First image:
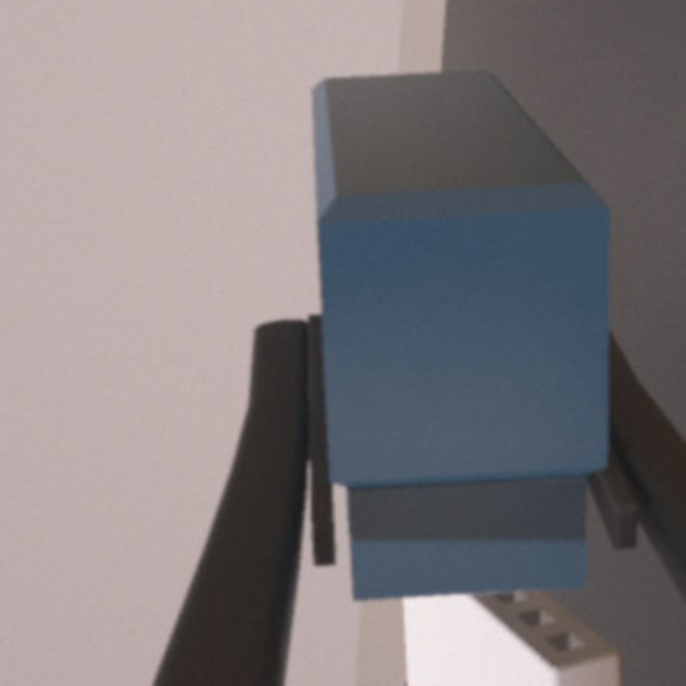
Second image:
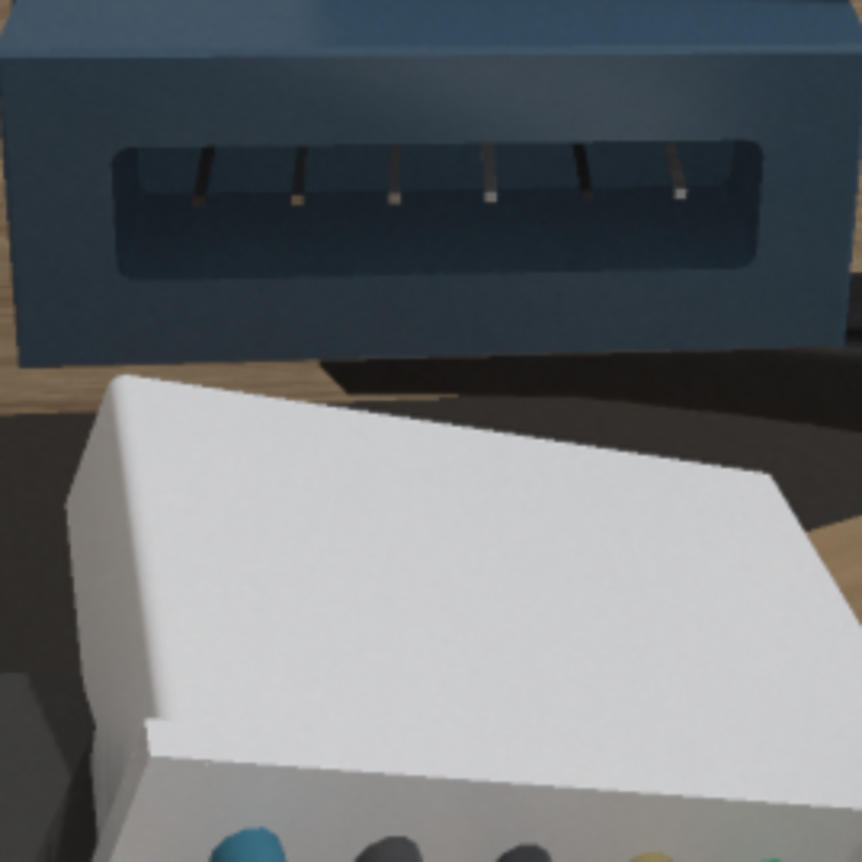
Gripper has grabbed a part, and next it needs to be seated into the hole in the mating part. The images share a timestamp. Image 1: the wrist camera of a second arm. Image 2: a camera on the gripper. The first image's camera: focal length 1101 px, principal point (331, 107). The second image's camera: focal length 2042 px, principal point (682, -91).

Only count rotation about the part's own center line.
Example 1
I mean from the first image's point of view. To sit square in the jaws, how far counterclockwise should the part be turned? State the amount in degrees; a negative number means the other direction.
-19
